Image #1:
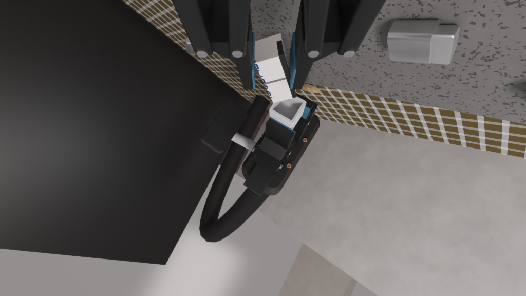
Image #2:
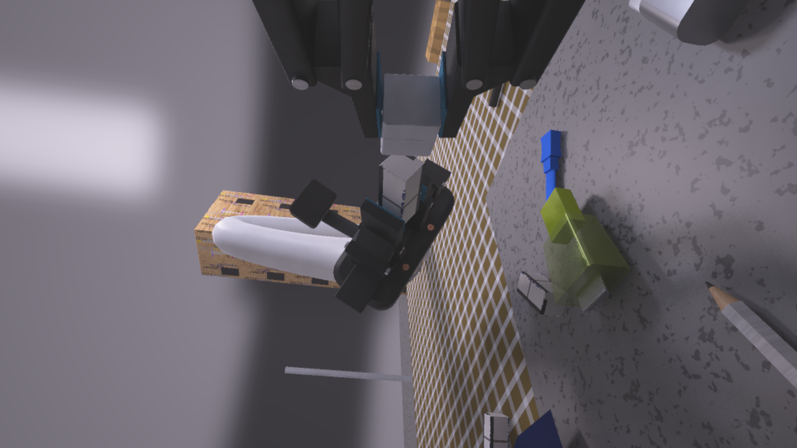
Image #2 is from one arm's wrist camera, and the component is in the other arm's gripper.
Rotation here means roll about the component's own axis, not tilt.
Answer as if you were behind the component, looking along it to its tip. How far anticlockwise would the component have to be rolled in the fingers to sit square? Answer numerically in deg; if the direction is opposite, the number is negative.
-5
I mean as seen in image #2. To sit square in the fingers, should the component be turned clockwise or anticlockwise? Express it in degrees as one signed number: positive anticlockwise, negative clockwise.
5
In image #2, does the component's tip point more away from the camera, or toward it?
Toward
